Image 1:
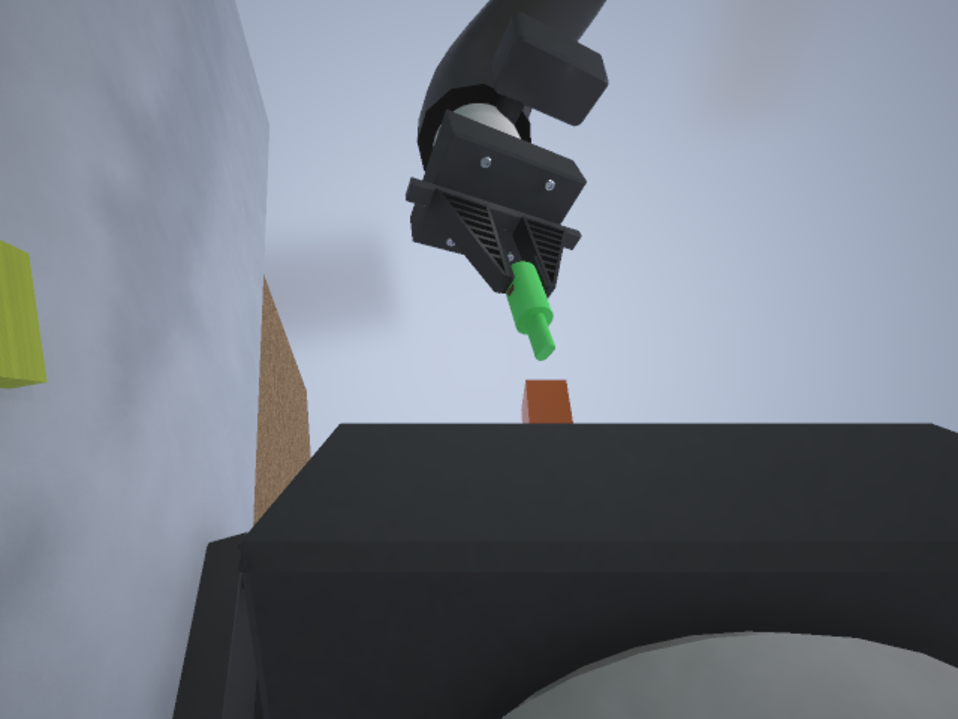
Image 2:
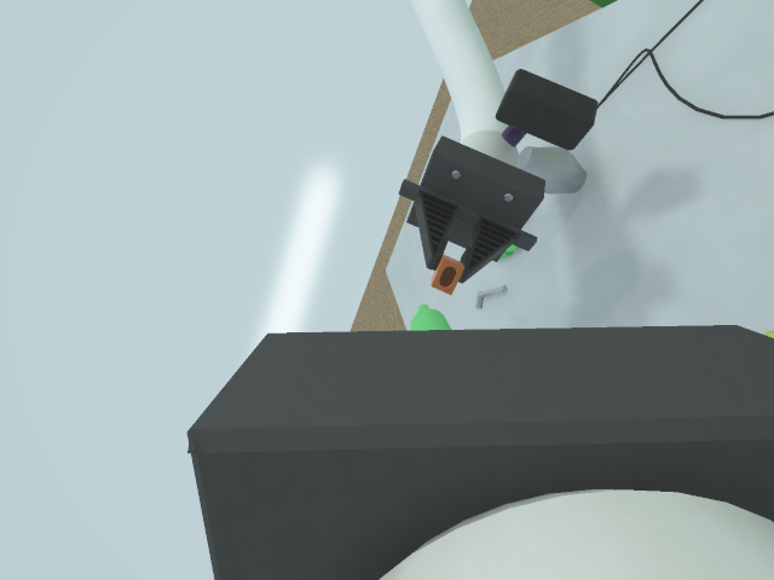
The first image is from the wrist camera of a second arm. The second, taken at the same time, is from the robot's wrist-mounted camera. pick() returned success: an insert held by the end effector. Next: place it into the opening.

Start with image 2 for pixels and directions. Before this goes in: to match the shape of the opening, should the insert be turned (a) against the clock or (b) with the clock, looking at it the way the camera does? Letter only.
b
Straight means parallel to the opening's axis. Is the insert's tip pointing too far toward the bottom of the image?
No
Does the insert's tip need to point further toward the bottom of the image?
Yes
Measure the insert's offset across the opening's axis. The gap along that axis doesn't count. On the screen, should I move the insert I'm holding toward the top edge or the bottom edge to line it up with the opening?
top
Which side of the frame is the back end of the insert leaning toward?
Right
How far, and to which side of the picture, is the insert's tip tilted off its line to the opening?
9° to the left
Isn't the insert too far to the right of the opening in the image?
No
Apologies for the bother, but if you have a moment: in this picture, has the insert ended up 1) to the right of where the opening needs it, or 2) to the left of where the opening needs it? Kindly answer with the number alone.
2
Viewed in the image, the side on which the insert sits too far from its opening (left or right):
Left
